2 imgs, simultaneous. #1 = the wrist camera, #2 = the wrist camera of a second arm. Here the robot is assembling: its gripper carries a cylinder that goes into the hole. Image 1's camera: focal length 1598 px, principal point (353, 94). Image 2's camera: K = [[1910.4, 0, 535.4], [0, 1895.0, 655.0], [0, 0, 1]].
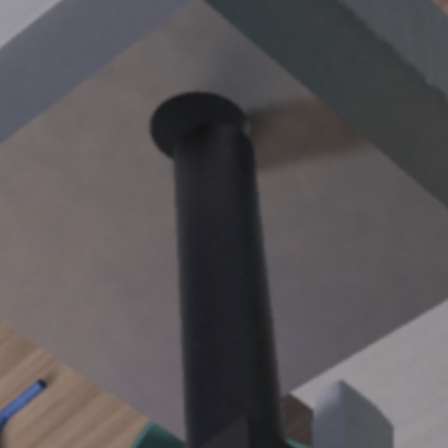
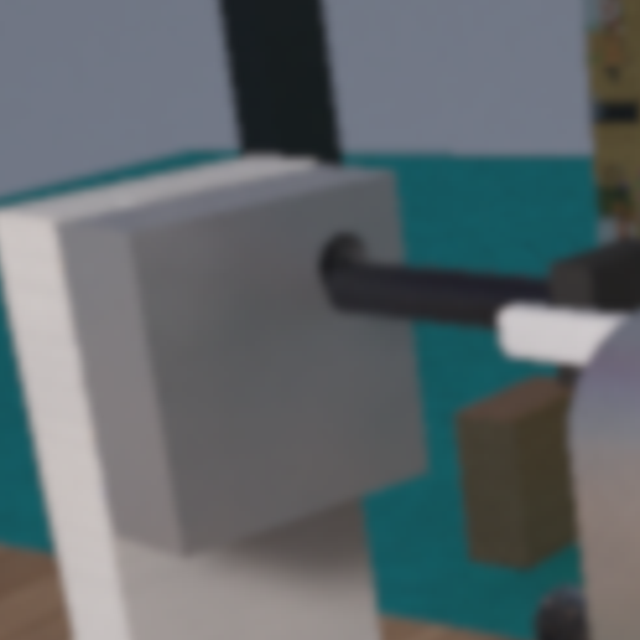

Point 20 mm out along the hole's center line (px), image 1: (188, 274)
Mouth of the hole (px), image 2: (344, 265)
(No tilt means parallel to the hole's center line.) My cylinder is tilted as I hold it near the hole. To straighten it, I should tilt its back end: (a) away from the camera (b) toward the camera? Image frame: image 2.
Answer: b
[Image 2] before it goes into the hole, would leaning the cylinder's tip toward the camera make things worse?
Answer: yes
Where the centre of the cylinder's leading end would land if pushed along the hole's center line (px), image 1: (214, 151)
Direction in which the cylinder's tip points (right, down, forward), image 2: [-0.78, -0.19, 0.60]
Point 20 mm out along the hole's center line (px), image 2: (431, 277)
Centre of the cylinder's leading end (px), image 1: (213, 155)
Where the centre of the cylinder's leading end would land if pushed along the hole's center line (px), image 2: (342, 286)
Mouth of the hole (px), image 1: (199, 129)
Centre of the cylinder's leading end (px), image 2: (345, 286)
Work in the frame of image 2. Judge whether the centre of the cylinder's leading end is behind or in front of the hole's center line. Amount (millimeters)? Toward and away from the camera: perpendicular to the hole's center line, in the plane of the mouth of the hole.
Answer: 0 mm
